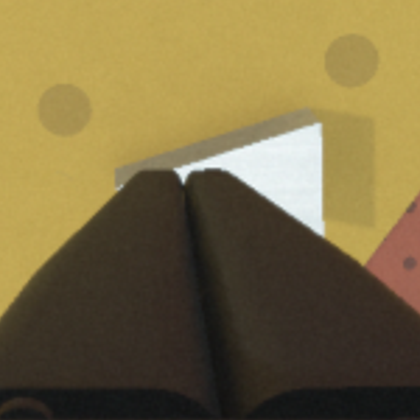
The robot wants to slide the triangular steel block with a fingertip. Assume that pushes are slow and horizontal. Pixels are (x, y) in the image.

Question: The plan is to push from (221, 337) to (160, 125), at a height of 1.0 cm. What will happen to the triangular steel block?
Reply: It slides, and turns clockwise by about 45° (seen from above).
